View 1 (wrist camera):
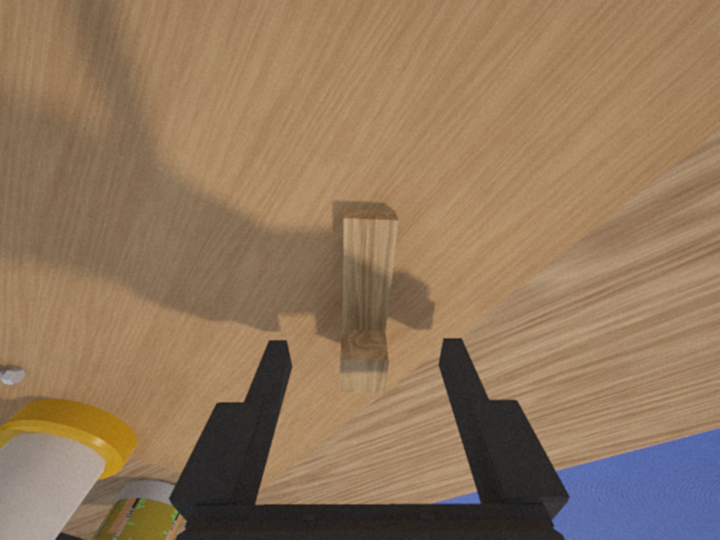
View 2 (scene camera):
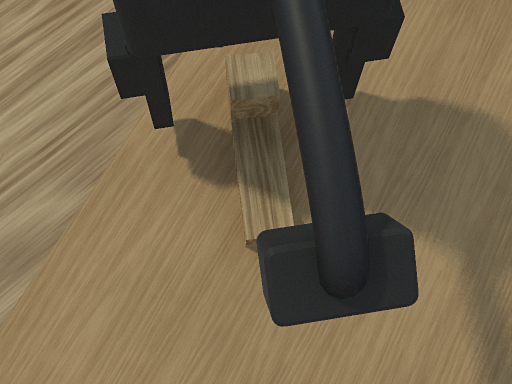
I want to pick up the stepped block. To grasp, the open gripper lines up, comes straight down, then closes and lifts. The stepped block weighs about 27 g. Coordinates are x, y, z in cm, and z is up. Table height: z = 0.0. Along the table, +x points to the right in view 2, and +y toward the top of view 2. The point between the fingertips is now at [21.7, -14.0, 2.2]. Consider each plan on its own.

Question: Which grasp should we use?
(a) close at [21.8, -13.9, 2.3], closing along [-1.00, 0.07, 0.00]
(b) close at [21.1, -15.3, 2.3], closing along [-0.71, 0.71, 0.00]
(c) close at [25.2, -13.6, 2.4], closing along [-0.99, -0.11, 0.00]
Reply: (a)

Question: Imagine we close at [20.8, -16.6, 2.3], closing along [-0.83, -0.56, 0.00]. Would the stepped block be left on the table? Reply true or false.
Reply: true

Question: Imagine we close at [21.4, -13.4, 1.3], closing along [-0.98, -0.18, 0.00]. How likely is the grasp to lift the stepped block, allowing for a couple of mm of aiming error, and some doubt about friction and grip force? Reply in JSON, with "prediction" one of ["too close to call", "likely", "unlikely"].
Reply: {"prediction": "likely"}

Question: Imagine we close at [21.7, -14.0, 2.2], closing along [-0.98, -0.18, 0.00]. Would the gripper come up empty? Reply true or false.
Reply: false

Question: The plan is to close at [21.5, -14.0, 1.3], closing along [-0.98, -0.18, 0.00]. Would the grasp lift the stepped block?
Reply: Yes

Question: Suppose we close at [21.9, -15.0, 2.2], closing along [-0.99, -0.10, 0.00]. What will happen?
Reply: It's held firmly, and lifts cleanly.
